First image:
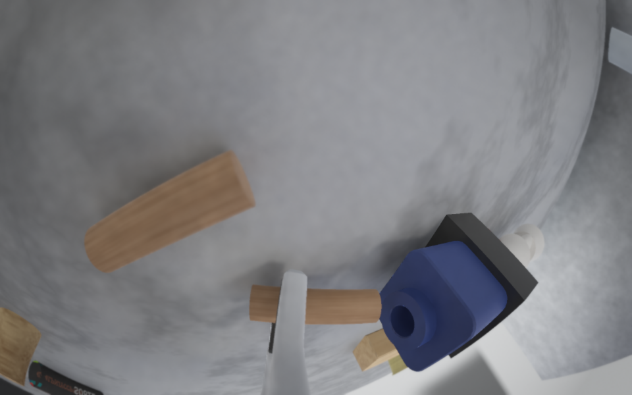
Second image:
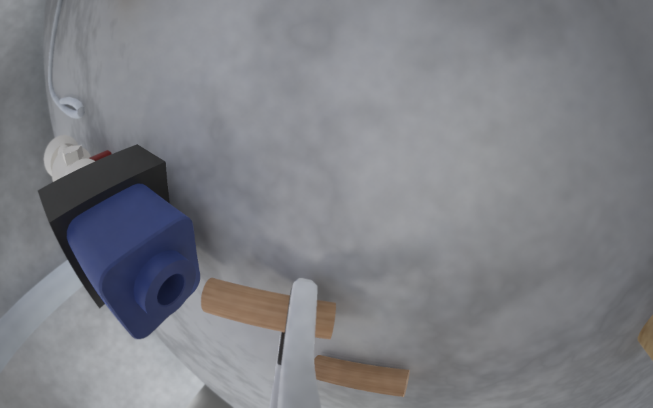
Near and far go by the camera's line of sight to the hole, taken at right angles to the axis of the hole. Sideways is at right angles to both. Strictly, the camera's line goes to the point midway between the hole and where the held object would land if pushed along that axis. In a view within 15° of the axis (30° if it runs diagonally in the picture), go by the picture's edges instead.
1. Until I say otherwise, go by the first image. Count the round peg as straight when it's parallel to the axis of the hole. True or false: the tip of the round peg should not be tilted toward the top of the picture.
False
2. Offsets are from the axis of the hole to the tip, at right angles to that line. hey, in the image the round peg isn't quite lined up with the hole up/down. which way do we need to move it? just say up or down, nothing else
down
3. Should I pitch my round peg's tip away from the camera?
Yes.
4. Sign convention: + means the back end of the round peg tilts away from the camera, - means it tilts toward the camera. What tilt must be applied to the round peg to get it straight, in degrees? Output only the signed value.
-13
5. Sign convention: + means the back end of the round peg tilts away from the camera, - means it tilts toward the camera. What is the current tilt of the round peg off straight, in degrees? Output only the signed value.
+13
